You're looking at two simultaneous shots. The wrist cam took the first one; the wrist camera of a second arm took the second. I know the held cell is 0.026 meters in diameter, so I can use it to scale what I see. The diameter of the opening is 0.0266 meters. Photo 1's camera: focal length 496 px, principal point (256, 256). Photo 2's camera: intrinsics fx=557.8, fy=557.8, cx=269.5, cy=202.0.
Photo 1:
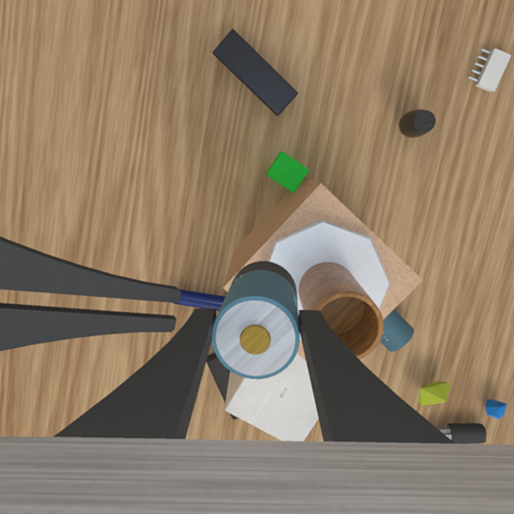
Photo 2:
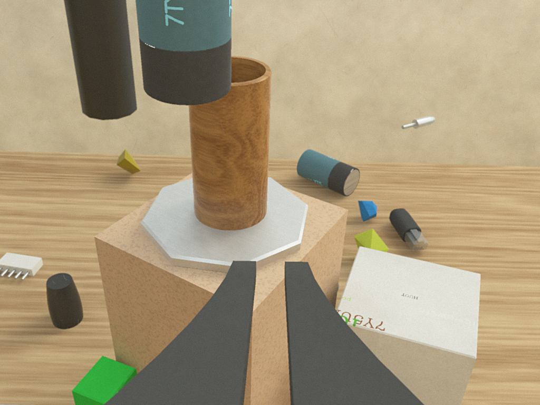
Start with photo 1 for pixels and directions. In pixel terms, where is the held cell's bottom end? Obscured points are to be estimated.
(263, 293)
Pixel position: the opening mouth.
(346, 327)
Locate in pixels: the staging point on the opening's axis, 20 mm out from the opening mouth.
(355, 345)
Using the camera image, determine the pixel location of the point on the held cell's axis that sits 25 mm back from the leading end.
(260, 312)
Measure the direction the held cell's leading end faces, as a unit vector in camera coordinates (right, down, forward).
[0.06, -0.20, 0.98]
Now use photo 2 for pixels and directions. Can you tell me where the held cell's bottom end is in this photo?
(187, 86)
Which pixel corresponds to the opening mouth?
(229, 69)
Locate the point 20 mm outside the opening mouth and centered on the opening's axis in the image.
(228, 12)
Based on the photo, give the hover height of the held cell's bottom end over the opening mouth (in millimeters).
7.5
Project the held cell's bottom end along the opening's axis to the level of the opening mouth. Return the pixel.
(188, 109)
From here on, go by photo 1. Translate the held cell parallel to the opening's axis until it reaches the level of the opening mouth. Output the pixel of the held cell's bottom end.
(263, 288)
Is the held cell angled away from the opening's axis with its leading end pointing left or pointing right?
Right
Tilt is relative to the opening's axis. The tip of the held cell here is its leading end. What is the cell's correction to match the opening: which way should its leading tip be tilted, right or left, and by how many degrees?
Left, 3 degrees
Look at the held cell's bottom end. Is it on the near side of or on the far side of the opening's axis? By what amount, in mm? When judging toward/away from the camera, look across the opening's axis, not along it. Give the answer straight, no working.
26.1 mm to the near side
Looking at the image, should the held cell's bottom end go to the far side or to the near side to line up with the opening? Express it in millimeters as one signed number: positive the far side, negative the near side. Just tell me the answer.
26.1
